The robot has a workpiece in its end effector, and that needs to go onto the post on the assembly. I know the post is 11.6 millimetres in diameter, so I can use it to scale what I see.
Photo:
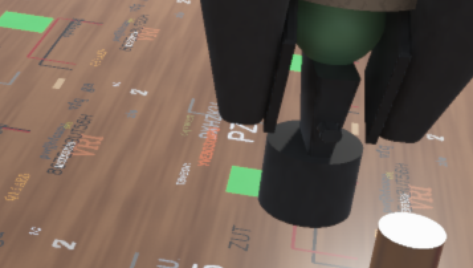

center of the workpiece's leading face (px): (304, 204)
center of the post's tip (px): (412, 229)
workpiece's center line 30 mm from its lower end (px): (333, 37)
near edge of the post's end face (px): (410, 246)
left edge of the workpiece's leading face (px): (258, 195)
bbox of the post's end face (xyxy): [378, 212, 445, 248]
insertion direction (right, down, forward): [-0.11, 0.85, 0.51]
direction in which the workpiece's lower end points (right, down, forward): [-0.11, 0.85, 0.52]
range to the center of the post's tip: 17.7 cm
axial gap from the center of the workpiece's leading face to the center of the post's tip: 0.3 cm
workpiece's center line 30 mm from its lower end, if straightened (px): (333, 37)

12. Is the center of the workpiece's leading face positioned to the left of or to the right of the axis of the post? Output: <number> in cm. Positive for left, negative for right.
1.9

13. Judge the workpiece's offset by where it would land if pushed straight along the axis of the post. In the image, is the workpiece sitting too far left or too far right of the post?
Left

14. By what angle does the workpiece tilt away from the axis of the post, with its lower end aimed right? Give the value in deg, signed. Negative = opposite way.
0
